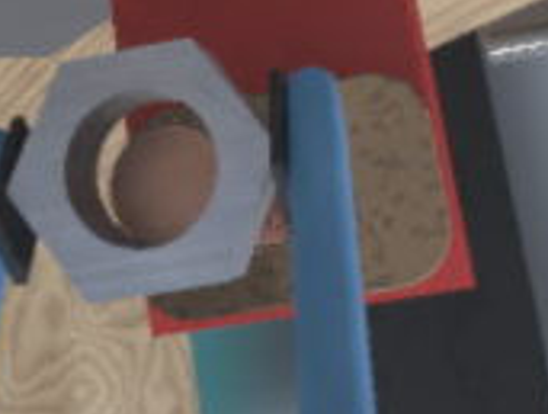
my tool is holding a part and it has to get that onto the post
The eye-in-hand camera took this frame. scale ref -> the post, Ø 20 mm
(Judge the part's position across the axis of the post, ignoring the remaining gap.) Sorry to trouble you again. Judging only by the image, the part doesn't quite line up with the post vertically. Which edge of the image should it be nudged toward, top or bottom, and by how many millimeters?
Bottom, 2.0 mm
